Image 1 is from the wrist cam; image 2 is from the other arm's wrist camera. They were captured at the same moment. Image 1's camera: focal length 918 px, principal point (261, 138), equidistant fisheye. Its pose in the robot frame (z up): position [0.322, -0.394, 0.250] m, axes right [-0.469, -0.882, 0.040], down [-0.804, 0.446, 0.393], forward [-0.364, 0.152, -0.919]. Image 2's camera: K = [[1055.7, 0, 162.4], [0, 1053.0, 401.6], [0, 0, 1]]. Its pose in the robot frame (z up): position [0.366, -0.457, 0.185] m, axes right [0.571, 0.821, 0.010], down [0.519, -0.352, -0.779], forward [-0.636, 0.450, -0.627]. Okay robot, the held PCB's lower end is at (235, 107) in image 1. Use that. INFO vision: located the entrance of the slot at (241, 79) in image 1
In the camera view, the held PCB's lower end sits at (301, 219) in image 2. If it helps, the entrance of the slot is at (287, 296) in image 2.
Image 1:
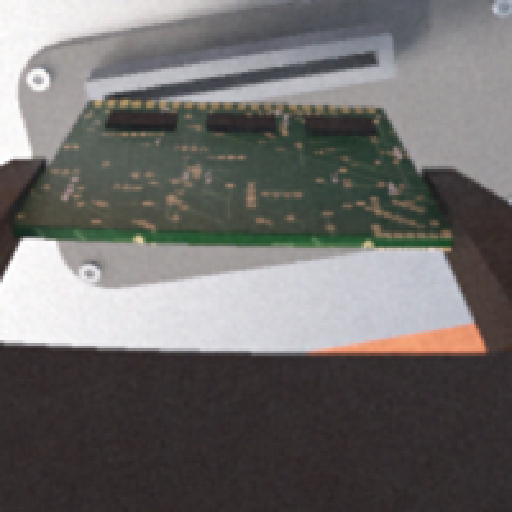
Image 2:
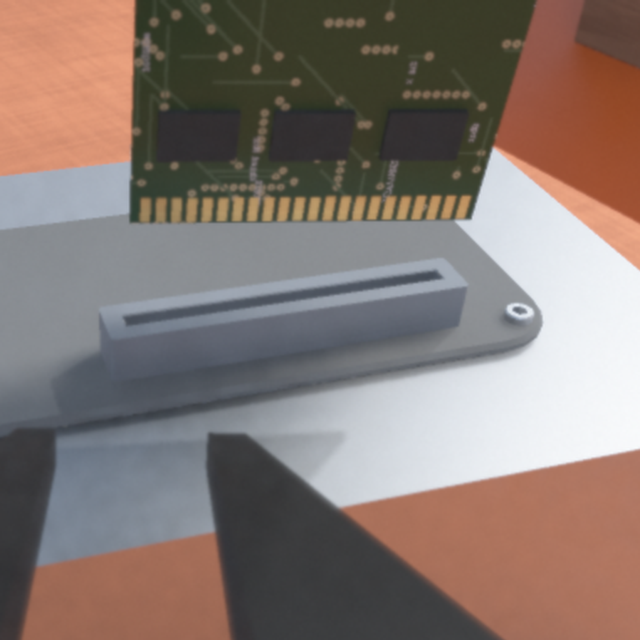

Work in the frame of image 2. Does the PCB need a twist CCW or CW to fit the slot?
It needs an 11° twist CCW.
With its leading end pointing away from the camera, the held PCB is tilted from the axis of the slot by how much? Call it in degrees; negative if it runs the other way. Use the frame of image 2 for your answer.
+6
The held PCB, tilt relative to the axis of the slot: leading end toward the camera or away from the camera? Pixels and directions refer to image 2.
Away
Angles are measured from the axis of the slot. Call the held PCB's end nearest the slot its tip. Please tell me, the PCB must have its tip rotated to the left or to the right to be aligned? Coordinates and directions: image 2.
To the right.
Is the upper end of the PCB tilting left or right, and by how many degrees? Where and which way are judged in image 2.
Right, 3 degrees
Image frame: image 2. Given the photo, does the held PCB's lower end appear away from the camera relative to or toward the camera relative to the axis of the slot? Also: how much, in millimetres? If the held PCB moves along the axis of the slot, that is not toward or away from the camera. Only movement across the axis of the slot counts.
Away, 0.7 mm
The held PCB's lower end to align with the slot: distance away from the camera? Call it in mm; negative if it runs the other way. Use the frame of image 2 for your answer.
-0.7
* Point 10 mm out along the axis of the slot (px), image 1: (242, 100)
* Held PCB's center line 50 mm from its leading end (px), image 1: (232, 232)
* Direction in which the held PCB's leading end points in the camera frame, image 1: [-0.02, -0.29, 0.96]
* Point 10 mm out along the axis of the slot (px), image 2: (293, 233)
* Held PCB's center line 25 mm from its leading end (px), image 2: (331, 40)
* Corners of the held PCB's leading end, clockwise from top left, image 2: (131, 217), (465, 214), (468, 221), (132, 224)
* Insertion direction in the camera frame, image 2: [-0.01, 0.78, 0.63]
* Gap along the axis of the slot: 11.8 mm
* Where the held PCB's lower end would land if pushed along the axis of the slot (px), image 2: (293, 294)
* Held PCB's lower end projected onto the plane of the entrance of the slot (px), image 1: (234, 82)
